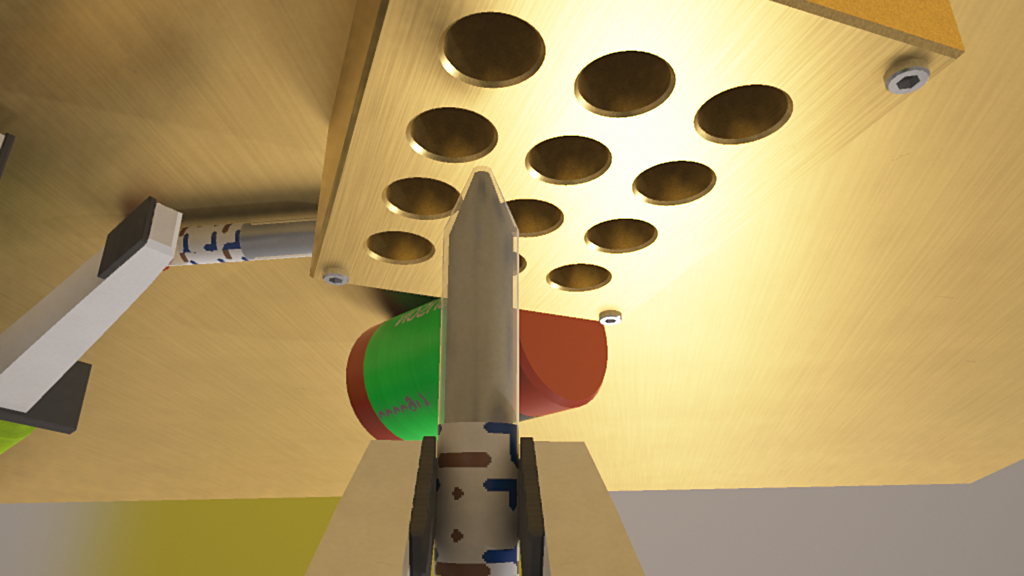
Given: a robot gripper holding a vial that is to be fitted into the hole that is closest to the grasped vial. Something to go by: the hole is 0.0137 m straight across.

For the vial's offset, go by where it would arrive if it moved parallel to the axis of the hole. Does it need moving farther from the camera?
Yes.
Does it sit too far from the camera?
No.
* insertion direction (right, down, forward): [0.00, -0.91, 0.42]
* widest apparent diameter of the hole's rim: 84 px
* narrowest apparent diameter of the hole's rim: 50 px
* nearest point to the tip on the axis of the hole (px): [450, 176]
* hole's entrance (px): [452, 136]
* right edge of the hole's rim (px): [494, 138]
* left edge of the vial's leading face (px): [472, 169]
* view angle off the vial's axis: 66 degrees
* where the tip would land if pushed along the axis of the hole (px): [483, 128]
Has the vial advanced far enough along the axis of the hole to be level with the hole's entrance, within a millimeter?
no
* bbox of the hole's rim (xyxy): [410, 109, 494, 160]
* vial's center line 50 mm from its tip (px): [477, 501]
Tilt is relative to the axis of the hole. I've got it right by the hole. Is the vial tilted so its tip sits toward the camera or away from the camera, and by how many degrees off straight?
Tip toward the camera, 10°
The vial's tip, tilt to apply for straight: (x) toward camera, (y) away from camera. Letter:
y
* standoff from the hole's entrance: 7.7 mm
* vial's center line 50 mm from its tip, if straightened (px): [474, 496]
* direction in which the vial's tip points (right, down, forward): [0.00, -0.97, 0.26]
